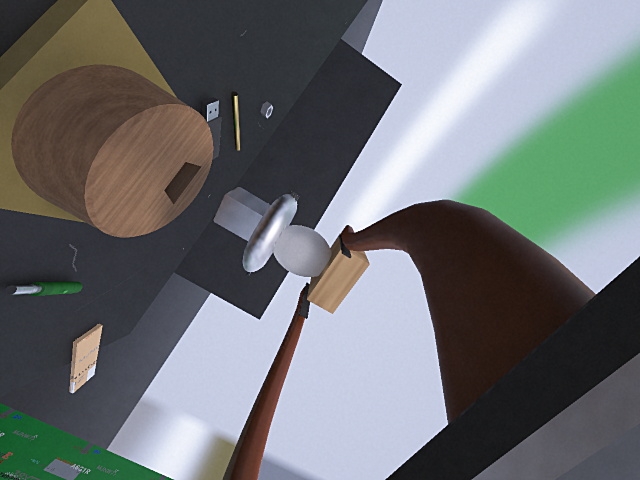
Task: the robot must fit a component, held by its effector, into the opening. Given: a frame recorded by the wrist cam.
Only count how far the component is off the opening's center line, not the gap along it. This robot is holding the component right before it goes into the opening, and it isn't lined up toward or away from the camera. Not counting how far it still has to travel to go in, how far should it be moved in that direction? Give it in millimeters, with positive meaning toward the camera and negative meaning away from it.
-7 mm
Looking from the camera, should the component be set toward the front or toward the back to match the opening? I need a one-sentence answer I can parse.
It should be set toward the back.
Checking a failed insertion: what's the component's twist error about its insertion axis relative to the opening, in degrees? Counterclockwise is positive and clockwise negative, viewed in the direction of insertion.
25°
